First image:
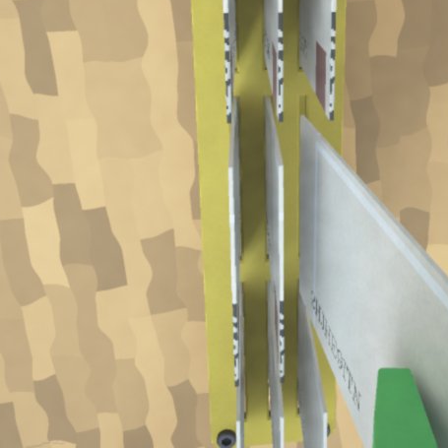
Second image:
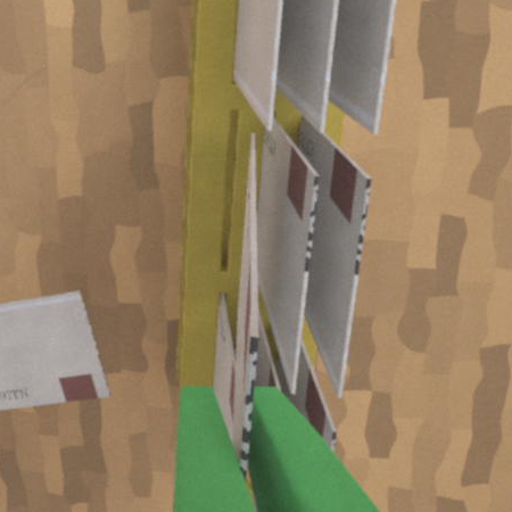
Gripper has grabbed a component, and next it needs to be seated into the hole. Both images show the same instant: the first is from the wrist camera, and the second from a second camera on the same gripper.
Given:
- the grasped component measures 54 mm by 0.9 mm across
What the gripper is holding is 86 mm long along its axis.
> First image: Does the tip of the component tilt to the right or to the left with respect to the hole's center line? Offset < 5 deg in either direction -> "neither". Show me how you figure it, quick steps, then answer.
Tip at (301, 206)
50 mm back along its center line: (368, 326)
If it were straight, that would be at (330, 331)
The difference has a component of 38.7 px to the right
At about 5.29 px/mm, that's 38.7 / 5.29 = 7.3 mm
Its tail end leans asin(7.3 / 50) = 8° that way, so its tip points to the left
Answer: left
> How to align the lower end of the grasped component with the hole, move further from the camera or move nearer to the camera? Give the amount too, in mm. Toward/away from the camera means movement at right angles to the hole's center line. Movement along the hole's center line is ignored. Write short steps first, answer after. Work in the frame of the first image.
The first image: tip at (301, 206), hole at (302, 180)
The second image: tip at (246, 224), hole at (229, 195)
Let g be the gap along the axis, d the offset away from the first image's camera, and s the offset to the right in the first image
s ≈ -2.3 mm
In the first image it looks 7.0 mm out along the axis: 0.43 g + 0.9 d + 0.01 s = 7.0
In the second image it looks 9.0 mm out along the axis: 0.41 g - 0.91 d - 0.08 s = 9.0
Solving: g = 18.8 mm, d = -1.2 mm
Answer: 1.2 mm further
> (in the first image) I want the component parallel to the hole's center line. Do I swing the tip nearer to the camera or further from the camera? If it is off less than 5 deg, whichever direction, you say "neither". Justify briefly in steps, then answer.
If it were straight, the component would be seen about 28° from end-on
It's seen about 31° from end-on
Its tail end leans 31 - 28 = 3° further from the camera, so its tip points nearer to the camera
Answer: neither
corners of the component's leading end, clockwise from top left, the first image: (300, 119), (303, 119), (302, 286), (299, 287)
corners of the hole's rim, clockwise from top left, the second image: (231, 111), (238, 111), (227, 272), (221, 271)
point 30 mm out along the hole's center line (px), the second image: (242, 240)
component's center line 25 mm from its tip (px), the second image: (244, 270)
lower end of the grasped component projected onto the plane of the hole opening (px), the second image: (237, 197)
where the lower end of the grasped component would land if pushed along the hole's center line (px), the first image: (294, 178)
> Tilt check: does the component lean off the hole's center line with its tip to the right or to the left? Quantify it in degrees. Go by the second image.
8 deg right
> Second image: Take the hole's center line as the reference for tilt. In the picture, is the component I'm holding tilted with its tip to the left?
No
